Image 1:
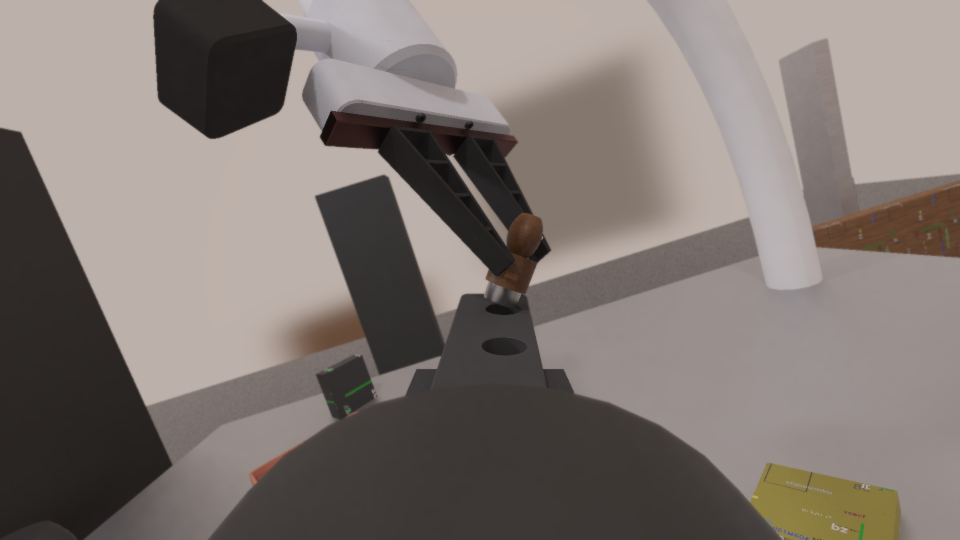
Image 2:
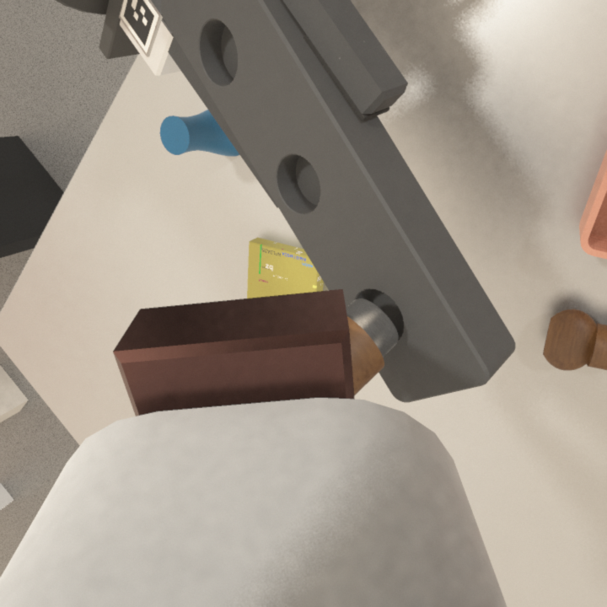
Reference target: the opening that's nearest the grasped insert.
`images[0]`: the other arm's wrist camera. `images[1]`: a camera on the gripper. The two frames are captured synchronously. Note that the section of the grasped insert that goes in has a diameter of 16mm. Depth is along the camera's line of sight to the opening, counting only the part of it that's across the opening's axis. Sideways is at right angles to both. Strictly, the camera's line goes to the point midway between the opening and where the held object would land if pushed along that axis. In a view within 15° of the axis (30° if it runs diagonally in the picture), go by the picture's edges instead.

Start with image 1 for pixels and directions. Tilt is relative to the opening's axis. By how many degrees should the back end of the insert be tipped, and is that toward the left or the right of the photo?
20°, toward the left.
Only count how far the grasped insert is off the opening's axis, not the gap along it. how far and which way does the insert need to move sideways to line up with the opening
1.9 mm right
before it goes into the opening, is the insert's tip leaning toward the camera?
yes
